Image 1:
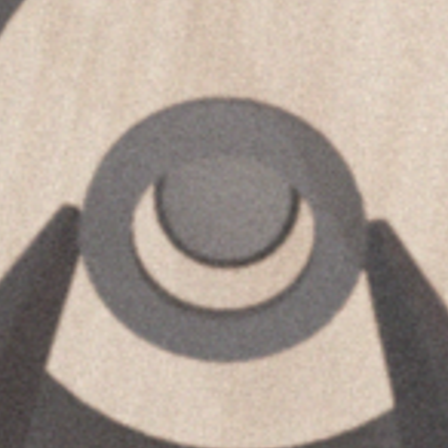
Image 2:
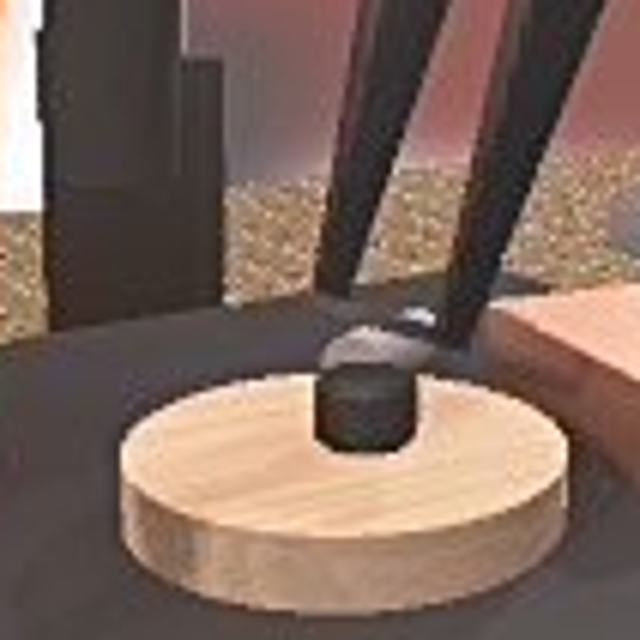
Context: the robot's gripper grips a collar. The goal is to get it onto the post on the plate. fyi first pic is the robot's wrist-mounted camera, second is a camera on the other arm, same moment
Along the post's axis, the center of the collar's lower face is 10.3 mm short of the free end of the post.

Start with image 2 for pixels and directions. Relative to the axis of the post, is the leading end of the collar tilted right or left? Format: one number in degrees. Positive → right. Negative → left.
-15
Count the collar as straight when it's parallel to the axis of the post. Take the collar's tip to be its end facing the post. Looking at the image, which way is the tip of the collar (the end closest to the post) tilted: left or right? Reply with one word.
left
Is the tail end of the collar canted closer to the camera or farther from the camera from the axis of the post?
Farther
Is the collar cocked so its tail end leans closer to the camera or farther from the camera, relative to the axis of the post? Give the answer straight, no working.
Farther
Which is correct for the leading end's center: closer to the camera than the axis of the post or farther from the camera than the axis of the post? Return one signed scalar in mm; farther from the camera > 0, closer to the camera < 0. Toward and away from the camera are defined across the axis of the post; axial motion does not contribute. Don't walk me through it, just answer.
3
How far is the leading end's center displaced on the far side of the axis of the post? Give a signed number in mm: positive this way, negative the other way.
3
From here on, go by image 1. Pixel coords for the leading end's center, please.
[223, 230]
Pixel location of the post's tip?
[226, 196]
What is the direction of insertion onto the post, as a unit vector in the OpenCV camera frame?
[-0.03, 0.06, 1.00]
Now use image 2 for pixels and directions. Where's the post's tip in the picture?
[366, 374]
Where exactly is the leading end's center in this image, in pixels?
[382, 329]
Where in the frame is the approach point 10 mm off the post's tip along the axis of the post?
[366, 334]
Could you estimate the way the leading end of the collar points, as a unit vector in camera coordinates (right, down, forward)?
[-0.27, 0.96, -0.07]
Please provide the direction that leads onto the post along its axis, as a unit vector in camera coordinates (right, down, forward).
[-0.03, 0.98, 0.21]
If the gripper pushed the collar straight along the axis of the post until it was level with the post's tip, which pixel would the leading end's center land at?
[382, 370]
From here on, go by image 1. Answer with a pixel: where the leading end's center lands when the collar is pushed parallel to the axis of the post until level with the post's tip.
[226, 226]
